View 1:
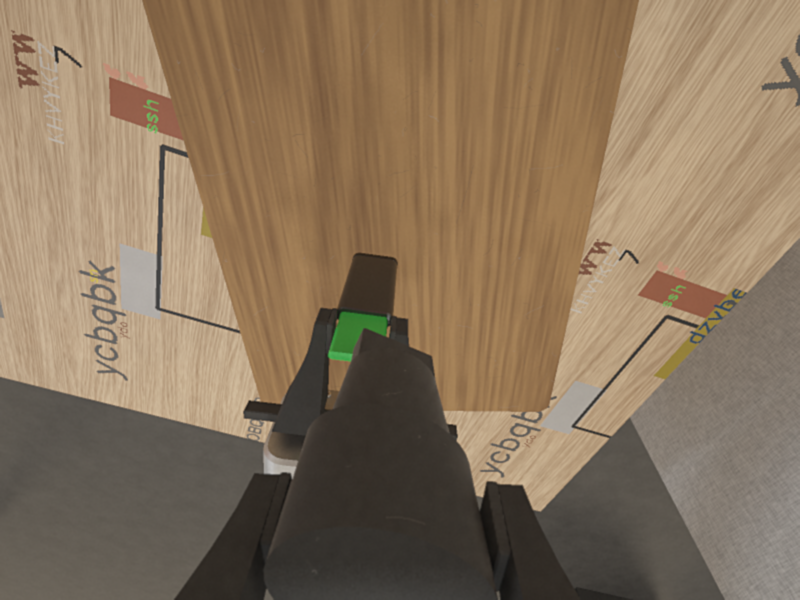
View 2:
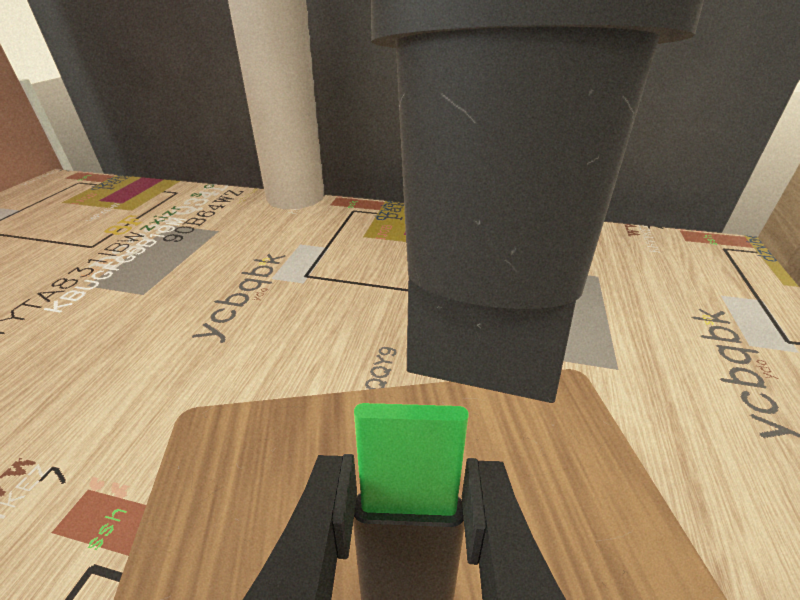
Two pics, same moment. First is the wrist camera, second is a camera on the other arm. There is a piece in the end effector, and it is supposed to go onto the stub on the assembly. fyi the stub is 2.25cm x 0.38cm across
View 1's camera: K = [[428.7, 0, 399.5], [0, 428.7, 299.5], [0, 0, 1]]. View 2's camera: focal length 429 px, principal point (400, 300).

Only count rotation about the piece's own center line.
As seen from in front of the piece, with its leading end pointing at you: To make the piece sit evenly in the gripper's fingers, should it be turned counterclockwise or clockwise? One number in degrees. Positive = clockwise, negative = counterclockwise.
22
